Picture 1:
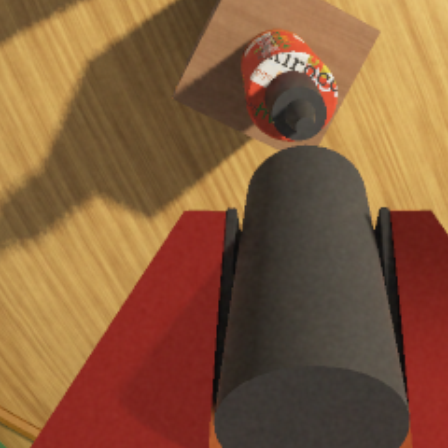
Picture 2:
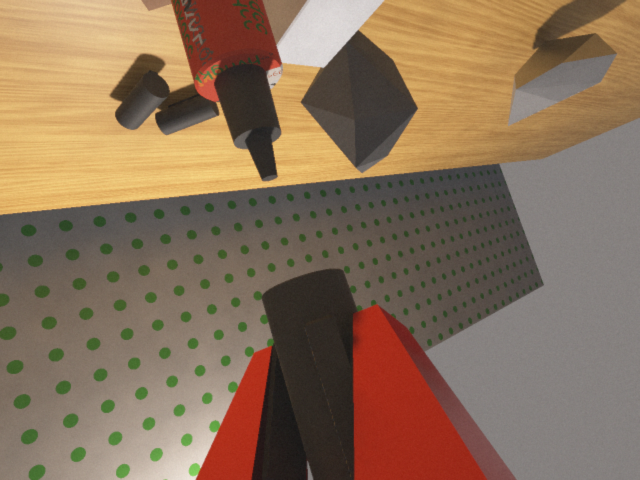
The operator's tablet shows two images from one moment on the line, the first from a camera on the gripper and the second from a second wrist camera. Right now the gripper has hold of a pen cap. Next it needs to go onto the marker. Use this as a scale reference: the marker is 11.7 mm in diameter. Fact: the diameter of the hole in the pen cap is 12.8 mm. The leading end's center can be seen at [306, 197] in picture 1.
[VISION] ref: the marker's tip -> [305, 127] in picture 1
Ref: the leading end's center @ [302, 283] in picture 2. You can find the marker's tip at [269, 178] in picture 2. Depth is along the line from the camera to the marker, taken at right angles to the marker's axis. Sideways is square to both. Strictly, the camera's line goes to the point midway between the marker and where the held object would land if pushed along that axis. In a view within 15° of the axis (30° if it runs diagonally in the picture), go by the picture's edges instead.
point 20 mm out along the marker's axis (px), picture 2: [296, 268]
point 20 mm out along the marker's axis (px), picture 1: [322, 164]
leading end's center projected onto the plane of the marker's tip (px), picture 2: [269, 171]
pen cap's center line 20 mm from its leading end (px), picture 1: [308, 286]
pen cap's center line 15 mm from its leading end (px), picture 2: [327, 361]

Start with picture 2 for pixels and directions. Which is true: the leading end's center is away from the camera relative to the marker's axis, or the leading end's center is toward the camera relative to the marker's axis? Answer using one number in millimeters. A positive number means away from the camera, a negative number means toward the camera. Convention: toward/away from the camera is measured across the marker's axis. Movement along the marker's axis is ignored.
-4.6
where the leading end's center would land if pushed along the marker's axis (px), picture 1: [289, 147]

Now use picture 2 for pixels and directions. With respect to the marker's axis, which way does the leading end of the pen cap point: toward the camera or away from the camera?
away

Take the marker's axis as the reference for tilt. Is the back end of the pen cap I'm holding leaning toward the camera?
Yes.

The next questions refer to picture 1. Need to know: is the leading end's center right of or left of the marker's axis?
left

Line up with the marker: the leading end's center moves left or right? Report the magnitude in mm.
right, 3.9 mm

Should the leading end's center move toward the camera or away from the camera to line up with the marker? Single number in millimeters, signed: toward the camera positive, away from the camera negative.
2.5

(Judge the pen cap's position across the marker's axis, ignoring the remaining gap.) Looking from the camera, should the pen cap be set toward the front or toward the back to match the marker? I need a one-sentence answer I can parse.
It should be set toward the front.
